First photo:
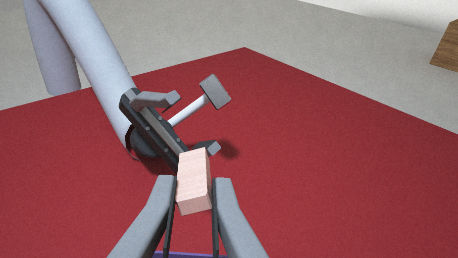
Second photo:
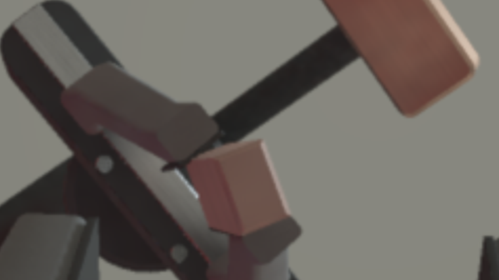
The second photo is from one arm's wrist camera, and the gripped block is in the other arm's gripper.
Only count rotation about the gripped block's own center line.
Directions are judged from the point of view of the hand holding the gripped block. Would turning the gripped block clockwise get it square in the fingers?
yes

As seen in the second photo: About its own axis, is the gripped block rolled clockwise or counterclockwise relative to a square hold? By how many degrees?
19 degrees clockwise

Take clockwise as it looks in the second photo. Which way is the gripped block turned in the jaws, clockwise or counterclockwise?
clockwise
